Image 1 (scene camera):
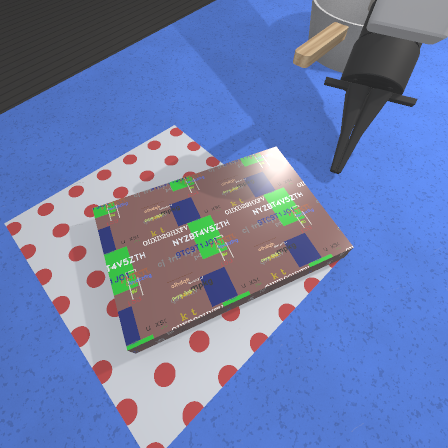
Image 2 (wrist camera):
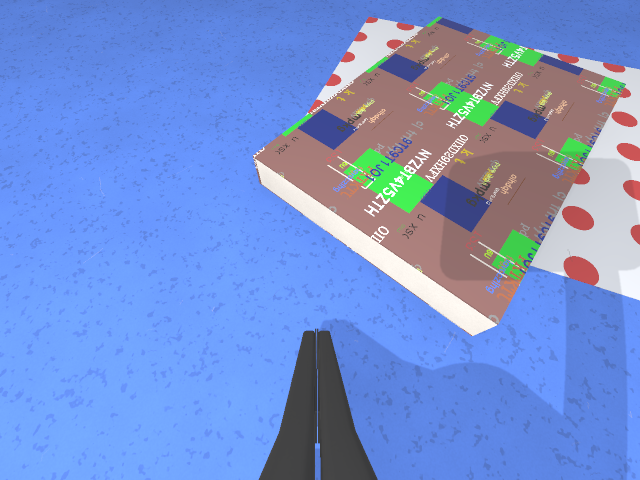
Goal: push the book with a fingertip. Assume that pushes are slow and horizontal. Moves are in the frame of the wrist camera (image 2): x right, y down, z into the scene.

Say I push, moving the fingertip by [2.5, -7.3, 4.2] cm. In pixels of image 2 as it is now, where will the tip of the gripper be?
[361, 186]

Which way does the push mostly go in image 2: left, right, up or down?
up

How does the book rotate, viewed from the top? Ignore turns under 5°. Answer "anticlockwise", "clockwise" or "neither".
clockwise
